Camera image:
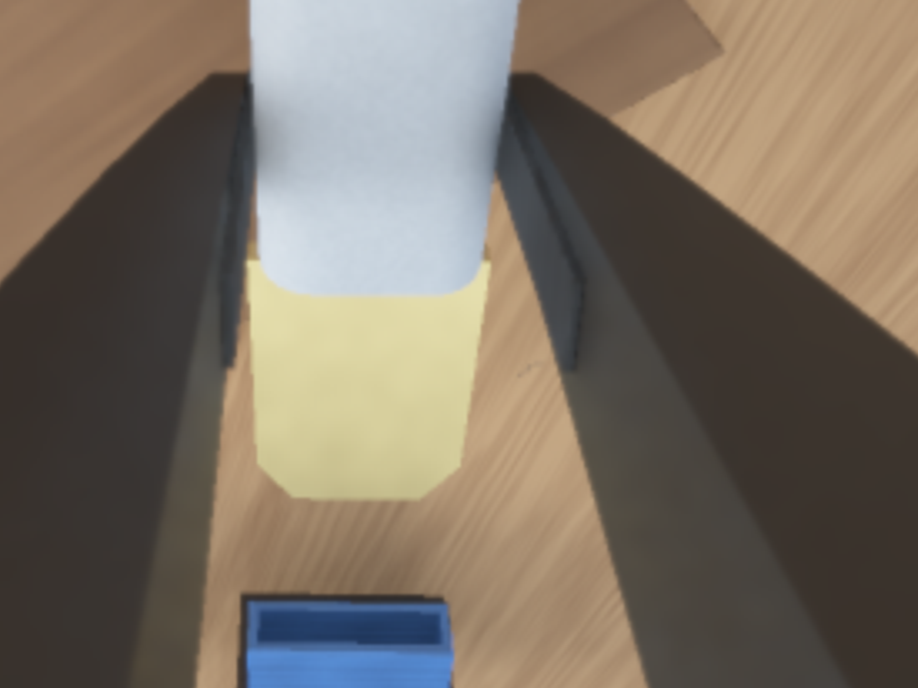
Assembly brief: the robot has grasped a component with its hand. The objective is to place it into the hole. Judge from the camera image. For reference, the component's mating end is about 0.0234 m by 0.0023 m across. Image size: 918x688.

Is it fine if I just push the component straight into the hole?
Yes. It's lined up and straight, so slide it straight in.
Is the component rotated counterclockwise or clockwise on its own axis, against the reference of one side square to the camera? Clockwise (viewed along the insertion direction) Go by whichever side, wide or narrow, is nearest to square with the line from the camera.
Counterclockwise
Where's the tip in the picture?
(356, 494)
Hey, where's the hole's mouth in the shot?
(349, 627)
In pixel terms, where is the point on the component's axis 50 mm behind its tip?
(371, 197)
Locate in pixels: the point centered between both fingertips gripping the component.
(372, 104)
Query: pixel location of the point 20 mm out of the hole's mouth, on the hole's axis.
(353, 552)
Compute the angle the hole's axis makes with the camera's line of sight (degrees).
25°
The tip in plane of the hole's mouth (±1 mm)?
No
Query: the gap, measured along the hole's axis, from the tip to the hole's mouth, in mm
33 mm
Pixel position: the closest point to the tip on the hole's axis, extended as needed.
(356, 494)
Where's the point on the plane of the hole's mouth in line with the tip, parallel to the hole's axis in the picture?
(349, 627)
